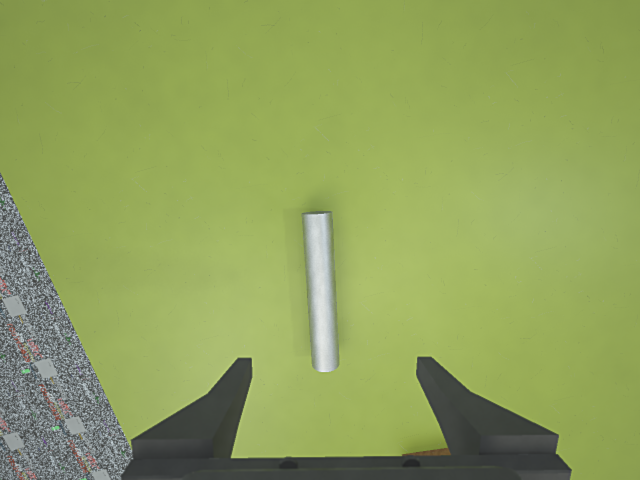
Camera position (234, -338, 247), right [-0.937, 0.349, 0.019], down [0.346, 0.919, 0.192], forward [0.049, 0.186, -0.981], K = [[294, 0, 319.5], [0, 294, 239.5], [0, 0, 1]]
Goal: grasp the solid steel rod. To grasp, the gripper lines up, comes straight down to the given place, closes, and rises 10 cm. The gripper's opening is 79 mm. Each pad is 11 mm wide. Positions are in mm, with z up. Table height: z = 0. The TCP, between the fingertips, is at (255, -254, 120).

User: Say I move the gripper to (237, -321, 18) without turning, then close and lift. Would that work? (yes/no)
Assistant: no
